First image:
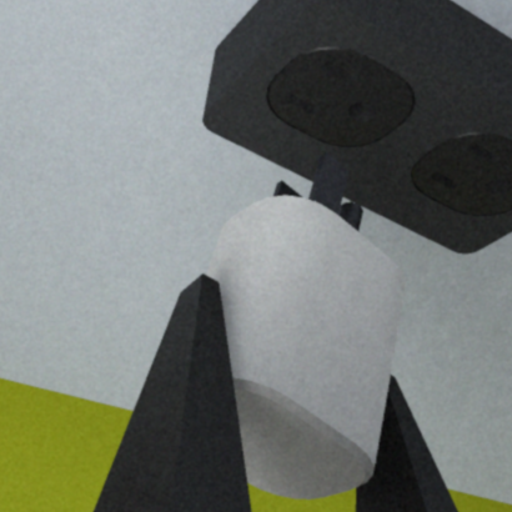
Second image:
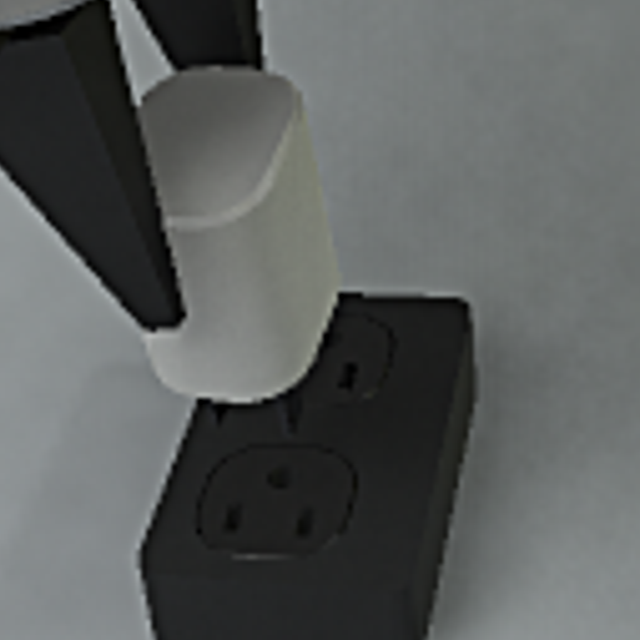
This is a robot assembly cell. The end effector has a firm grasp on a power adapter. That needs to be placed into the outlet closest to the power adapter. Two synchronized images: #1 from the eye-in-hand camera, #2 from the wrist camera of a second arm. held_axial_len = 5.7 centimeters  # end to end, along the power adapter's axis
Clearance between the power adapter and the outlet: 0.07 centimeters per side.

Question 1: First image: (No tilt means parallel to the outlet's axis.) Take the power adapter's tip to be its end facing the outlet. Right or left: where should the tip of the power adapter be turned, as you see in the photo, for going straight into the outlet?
left
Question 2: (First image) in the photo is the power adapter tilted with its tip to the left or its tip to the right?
right
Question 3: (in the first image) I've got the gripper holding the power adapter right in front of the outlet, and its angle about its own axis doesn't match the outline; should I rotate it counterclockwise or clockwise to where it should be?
Rotate it 7° counterclockwise.
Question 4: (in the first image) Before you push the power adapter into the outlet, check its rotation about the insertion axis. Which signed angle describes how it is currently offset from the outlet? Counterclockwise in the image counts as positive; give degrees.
-7°
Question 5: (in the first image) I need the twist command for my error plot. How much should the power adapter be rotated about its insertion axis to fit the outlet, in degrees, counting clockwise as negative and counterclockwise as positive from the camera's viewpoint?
7°
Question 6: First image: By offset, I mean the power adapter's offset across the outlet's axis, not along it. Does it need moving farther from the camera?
No.
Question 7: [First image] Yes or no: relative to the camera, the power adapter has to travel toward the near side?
Yes
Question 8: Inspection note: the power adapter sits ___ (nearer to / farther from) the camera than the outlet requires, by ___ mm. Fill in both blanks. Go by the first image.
Farther from, 0.8 mm
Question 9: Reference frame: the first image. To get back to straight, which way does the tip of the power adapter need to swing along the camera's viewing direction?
Toward the camera
